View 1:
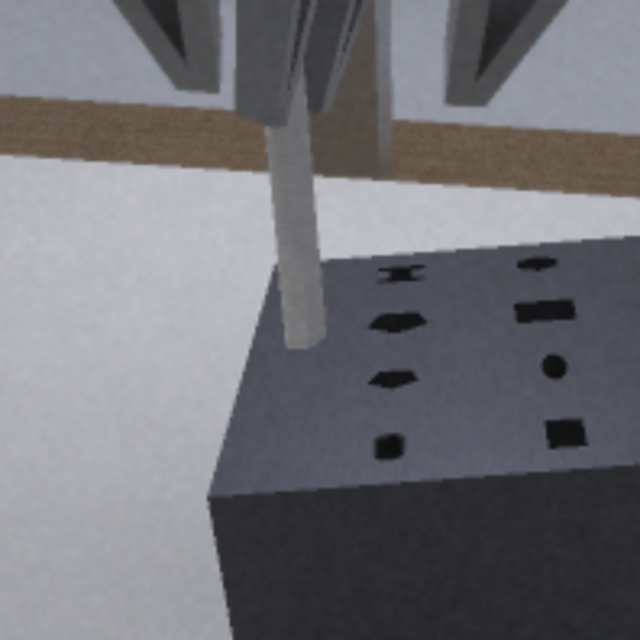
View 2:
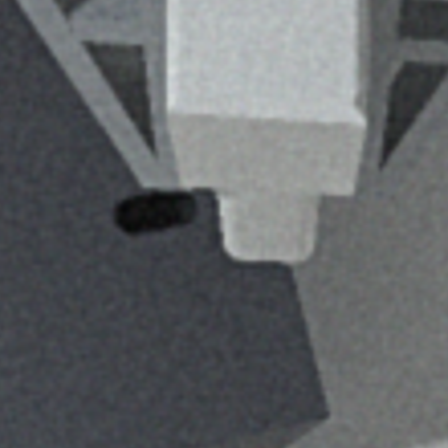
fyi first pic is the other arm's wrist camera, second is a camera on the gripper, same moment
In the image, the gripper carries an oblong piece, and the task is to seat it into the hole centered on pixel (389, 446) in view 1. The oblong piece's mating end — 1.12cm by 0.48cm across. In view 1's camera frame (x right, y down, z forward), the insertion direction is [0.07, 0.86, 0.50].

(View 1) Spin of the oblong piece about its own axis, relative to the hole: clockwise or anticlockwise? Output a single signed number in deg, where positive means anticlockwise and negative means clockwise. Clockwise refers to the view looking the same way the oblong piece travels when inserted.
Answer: -16
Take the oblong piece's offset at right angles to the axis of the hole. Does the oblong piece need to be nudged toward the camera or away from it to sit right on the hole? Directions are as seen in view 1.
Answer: Away from it
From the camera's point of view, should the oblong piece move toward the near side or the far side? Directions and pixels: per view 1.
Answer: Toward the far side.
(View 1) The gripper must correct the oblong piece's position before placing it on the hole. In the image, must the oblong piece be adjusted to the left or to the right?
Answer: To the right
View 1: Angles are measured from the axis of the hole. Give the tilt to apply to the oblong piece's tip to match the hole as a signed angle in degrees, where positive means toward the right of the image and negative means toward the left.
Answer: +3°
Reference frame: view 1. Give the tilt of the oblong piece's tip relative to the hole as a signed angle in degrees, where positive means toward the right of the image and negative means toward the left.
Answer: -3°
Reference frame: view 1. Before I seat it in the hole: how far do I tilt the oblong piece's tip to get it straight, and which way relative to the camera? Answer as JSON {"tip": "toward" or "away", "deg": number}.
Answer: {"tip": "away", "deg": 7}
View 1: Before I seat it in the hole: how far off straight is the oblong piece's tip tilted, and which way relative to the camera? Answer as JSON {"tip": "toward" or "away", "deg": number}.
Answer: {"tip": "toward", "deg": 7}
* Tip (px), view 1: (306, 341)
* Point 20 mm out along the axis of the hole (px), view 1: (377, 346)
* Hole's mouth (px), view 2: (157, 210)
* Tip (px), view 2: (269, 241)
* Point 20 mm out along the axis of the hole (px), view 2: (167, 173)
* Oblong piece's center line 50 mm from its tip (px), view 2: (268, 127)
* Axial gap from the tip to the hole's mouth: 25.5 mm
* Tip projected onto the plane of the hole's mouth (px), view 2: (245, 280)
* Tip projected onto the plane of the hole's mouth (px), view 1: (324, 472)
